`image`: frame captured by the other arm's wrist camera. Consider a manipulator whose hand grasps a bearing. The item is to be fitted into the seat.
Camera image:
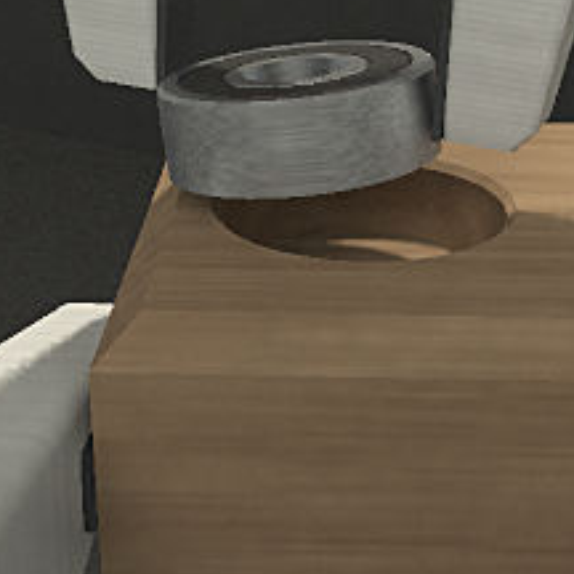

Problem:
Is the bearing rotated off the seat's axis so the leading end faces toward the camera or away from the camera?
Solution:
toward
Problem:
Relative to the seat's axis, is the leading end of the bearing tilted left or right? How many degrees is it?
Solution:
right, 6°
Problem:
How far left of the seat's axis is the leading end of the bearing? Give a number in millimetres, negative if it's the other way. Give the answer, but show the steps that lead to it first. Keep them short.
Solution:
Leading end at (305, 158), seat at (364, 202)
Gap along the axis ≈ 2.6 mm
Pushed straight in, it lands at (305, 197)
Its miss has a component of 58.8 px left
Scale that way ≈ 16.05 px/mm
Offset = 58.8 / 16.05 = 3.7 mm
Answer: 3.7
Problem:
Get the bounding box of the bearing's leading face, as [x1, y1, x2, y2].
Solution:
[169, 123, 441, 198]
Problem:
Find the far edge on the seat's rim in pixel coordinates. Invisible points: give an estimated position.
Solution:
(362, 154)
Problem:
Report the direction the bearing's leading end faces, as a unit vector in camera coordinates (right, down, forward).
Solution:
[0.09, 0.93, 0.35]
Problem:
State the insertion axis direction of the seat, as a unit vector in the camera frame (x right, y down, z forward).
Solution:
[-0.02, 0.91, 0.42]
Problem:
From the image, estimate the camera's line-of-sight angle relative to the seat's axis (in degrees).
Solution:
69°
